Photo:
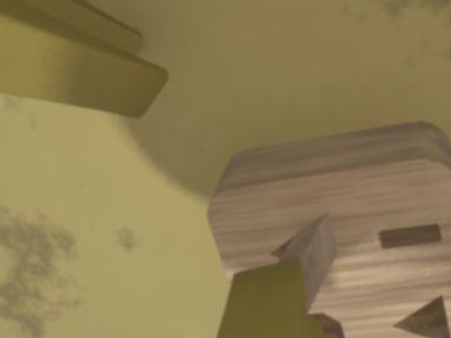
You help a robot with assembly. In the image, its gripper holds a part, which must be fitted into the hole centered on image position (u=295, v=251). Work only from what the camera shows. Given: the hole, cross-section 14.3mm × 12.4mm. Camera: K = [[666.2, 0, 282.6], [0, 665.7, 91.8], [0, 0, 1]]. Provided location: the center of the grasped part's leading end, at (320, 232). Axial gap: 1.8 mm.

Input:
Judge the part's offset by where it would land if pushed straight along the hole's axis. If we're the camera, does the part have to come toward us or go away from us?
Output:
away from us
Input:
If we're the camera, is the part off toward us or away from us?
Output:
toward us
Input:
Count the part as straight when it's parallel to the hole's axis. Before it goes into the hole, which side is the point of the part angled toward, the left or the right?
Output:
It's angled toward the right.
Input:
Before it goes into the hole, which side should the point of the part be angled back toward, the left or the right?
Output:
It should be angled back toward the left.
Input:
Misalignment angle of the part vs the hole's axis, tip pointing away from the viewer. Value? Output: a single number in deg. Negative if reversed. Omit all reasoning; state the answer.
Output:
3
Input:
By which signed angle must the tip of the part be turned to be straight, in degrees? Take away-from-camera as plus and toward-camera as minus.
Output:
-3°
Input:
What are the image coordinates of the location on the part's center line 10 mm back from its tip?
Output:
(310, 250)
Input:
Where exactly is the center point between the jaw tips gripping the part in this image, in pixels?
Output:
(278, 297)
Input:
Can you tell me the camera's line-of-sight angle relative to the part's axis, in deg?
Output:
33
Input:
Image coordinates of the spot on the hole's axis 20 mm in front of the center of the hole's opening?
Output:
(285, 294)
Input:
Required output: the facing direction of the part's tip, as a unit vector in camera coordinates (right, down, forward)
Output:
[0.32, -0.29, 0.90]
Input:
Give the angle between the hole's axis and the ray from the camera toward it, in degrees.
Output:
36
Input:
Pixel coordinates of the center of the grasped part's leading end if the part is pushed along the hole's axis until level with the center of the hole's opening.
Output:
(320, 229)
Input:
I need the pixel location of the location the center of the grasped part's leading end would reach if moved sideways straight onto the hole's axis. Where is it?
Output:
(294, 254)
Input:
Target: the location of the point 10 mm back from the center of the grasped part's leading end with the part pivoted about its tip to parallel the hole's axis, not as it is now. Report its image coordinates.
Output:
(317, 253)
